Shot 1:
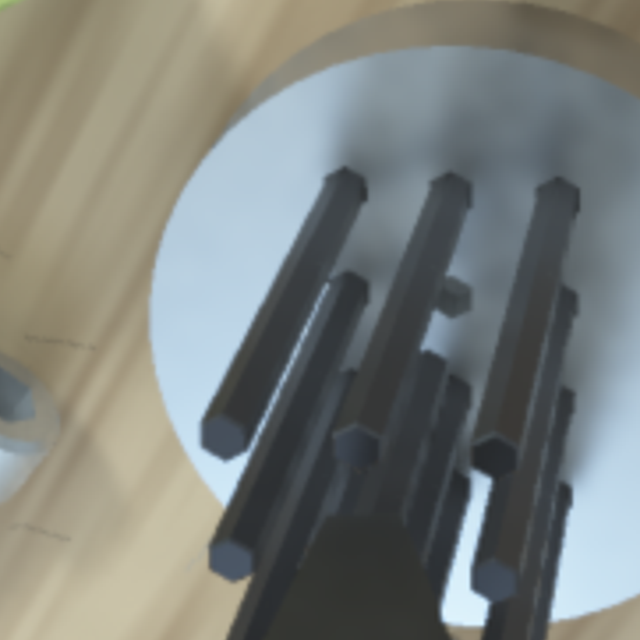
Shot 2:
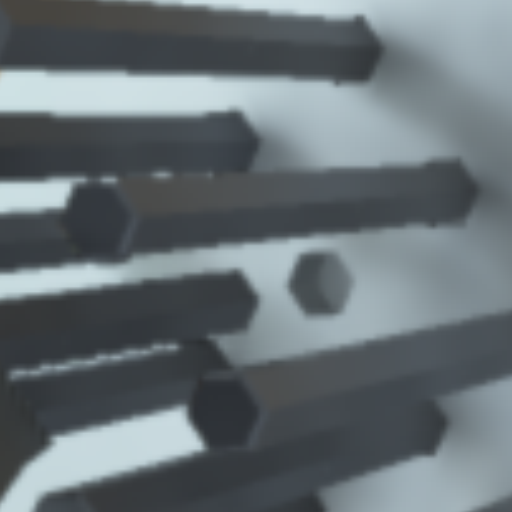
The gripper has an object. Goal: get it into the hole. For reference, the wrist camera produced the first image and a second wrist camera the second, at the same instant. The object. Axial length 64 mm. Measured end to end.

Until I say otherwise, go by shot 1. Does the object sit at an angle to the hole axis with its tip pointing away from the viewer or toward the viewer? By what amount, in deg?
0 degrees

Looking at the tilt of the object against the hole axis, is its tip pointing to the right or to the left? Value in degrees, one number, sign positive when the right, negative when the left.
0
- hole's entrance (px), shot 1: (451, 297)
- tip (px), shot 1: (428, 367)
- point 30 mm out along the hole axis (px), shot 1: (410, 423)
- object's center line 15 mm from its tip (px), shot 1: (406, 436)
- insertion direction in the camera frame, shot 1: [0.18, -0.45, 0.88]
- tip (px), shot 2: (229, 301)
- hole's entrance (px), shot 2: (320, 283)
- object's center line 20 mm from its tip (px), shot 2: (101, 320)
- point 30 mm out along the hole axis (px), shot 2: (149, 309)
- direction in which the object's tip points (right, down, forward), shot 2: [0.23, -0.11, 0.97]
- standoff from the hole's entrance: 17 mm
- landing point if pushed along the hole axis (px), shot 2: (321, 286)
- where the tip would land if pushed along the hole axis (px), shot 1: (451, 299)
